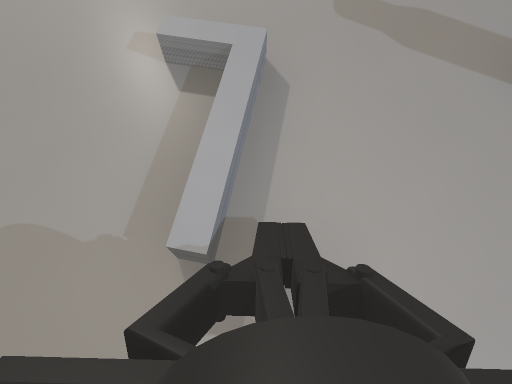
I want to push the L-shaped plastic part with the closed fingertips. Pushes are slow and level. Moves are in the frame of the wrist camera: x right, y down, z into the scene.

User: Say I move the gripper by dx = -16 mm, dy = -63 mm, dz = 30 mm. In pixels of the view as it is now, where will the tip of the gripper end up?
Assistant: [245, 107]

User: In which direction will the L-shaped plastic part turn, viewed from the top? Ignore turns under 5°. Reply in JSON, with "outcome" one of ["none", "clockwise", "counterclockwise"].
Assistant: {"outcome": "none"}

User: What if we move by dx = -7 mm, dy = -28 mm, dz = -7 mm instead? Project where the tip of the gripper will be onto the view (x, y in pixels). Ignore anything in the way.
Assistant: [264, 169]

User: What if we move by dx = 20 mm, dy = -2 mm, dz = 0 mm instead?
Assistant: [328, 230]
